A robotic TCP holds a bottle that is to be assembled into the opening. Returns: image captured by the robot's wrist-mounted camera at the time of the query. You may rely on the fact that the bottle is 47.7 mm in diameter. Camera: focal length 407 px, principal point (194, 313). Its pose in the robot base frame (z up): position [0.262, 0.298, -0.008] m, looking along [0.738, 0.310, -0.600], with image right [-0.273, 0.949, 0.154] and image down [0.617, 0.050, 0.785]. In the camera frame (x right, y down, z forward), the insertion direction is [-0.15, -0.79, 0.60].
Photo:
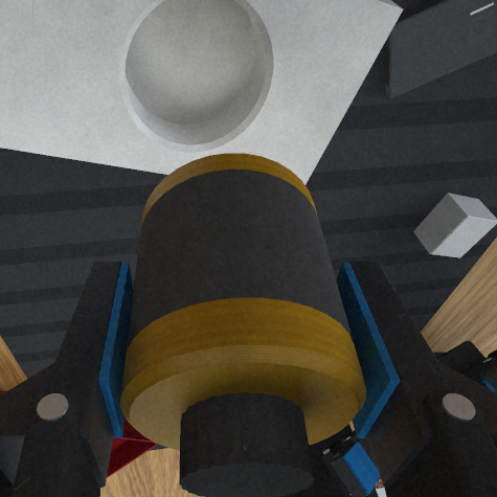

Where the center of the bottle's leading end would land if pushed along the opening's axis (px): (194, 121)
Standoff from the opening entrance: 59.2 mm
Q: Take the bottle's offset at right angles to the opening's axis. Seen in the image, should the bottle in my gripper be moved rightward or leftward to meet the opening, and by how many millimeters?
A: Rightward, 5.4 mm
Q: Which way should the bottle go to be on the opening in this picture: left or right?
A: right
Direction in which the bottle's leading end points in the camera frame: [0.00, -0.79, 0.61]
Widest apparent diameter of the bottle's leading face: 157 px
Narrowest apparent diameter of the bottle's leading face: 122 px
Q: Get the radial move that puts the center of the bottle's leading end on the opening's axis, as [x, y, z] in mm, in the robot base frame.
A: [-13.8, -2.9, 0.0]
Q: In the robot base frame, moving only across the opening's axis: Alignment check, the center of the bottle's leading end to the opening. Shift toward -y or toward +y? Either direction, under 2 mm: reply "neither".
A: -y
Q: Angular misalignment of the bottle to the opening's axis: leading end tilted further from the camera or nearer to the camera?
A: Further
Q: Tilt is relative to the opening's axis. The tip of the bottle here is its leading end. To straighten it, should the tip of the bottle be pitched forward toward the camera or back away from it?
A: The tip should be pitched forward toward the camera.
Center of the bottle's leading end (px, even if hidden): (227, 227)
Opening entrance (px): (197, 80)
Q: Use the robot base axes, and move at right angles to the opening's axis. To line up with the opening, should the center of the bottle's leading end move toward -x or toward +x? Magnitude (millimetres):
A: -x, 13.8 mm
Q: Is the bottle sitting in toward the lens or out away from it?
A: out
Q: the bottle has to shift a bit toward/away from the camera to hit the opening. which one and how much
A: toward, 13.0 mm
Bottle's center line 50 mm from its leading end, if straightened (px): (275, 385)
